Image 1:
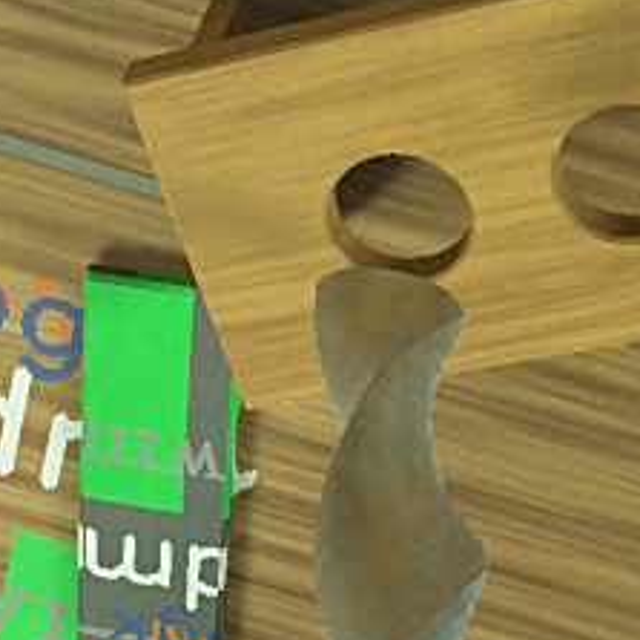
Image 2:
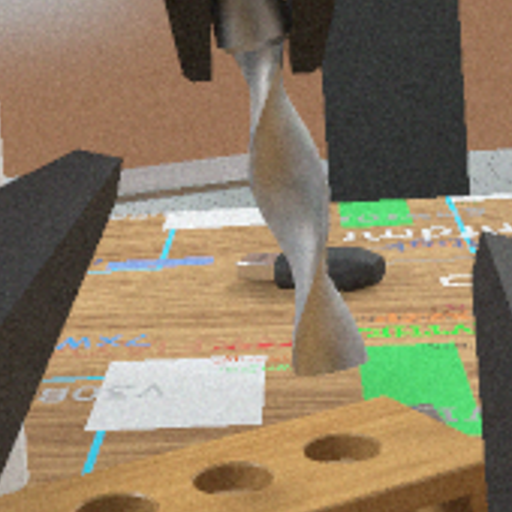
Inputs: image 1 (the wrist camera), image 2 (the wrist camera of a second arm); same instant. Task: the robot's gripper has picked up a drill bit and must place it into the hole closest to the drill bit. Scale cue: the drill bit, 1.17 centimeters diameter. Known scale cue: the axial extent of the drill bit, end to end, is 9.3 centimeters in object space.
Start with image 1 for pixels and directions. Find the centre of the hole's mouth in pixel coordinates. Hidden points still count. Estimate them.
(398, 220)
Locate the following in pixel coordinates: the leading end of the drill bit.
(389, 299)
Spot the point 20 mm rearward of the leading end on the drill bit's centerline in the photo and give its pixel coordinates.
(396, 455)
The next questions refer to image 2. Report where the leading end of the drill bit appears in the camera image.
(331, 367)
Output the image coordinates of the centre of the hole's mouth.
(342, 447)
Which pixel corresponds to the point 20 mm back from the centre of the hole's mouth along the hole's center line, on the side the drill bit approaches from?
(333, 321)
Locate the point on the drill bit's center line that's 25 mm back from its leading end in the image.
(295, 210)
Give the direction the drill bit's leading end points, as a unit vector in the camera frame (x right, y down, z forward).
[0.23, 0.97, 0.07]
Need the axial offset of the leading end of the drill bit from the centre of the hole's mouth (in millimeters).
13
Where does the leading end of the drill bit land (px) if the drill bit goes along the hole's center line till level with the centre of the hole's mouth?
(337, 449)
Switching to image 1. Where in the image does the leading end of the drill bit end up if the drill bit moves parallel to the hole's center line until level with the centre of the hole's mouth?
(410, 216)
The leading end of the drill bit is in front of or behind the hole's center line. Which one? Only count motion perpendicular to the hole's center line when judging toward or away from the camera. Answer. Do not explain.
in front
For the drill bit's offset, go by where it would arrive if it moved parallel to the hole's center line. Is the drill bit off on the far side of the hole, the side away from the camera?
No
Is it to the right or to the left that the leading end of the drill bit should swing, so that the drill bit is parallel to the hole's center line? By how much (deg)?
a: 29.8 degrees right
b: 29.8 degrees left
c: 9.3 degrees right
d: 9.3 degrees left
c
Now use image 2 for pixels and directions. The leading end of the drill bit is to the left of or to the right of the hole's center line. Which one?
left
